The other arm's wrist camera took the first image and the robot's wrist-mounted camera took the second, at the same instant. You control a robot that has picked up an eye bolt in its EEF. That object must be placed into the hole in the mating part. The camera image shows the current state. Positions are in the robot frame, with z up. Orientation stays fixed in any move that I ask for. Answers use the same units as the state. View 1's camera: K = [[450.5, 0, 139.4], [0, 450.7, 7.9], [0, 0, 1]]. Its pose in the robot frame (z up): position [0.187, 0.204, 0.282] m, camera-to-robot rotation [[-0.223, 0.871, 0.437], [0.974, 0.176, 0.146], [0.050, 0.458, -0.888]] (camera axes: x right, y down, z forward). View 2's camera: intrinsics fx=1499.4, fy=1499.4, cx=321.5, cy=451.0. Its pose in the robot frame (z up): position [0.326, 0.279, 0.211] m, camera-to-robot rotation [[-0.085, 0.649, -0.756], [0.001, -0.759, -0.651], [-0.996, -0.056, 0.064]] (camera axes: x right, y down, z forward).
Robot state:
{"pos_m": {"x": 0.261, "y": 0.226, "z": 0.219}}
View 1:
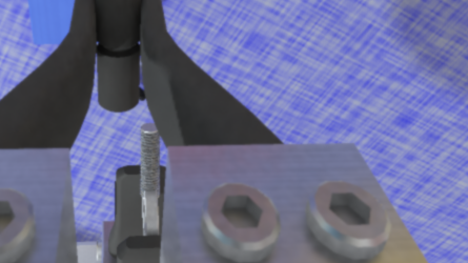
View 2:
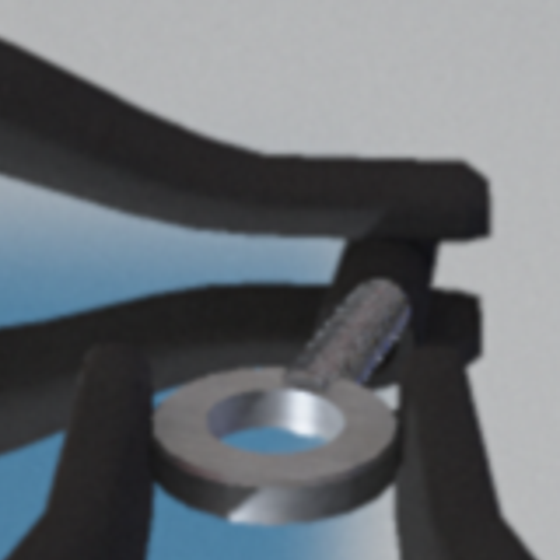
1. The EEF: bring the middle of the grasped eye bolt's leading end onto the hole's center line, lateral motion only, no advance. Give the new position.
{"x": 0.262, "y": 0.220, "z": 0.221}
